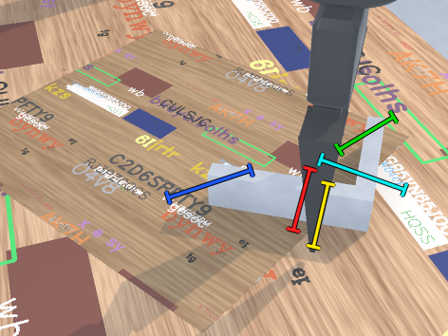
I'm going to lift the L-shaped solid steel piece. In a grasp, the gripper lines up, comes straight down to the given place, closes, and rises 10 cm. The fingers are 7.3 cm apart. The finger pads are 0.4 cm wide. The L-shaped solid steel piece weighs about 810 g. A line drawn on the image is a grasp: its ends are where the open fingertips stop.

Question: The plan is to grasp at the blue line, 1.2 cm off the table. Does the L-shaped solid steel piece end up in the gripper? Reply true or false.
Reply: false
